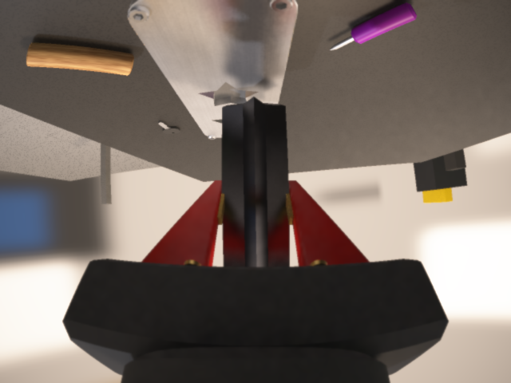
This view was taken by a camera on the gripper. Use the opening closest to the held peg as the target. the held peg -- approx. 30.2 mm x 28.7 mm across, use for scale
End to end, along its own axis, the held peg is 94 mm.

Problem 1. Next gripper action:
Shift the held peg 12.7 mm left and 4.0 mm away from the camera. Then slide it straight in.
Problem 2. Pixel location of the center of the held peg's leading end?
x=253, y=107
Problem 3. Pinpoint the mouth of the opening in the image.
x=228, y=96
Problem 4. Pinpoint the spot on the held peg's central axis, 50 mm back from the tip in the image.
x=255, y=209
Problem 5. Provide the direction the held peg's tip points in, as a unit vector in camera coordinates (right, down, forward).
[-0.02, -1.00, 0.06]
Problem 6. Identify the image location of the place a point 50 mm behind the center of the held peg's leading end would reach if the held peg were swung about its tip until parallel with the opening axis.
x=253, y=209
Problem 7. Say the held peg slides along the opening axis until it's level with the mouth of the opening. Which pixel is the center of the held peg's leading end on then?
x=253, y=93
